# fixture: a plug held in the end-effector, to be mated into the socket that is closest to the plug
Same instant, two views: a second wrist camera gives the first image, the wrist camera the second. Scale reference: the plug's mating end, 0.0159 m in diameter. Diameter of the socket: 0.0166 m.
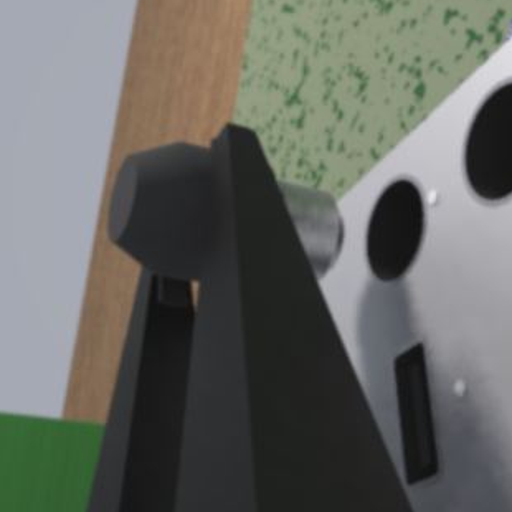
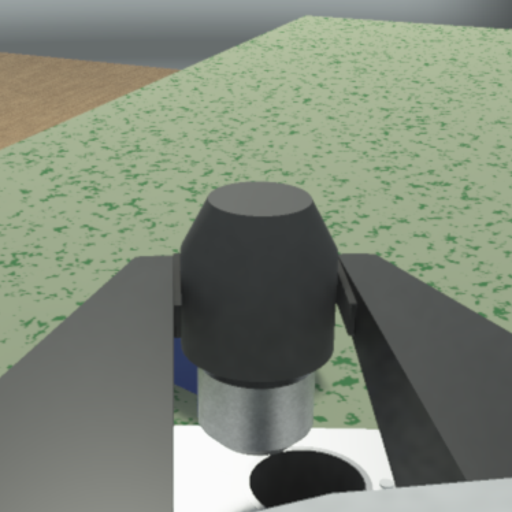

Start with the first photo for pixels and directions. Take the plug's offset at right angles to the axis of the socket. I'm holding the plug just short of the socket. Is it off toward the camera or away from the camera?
It's off away from the camera.

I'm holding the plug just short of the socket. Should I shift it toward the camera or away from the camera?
I should shift it toward the camera.

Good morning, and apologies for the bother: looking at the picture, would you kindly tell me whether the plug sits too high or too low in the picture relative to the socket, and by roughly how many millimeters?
Too low, by 4.0 mm

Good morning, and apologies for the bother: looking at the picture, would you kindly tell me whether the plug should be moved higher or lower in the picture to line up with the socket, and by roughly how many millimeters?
Higher, by 4.0 mm
